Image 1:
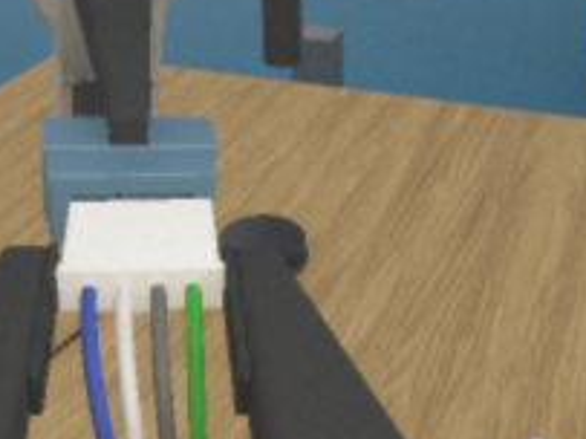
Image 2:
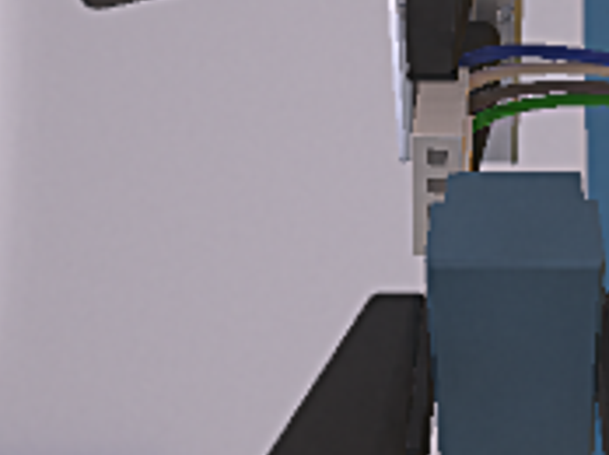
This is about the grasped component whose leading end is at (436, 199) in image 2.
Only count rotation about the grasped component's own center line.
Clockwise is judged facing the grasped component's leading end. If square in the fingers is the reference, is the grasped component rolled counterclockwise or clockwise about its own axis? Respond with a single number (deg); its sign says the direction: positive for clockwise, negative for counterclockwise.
2

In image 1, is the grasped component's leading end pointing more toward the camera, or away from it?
away
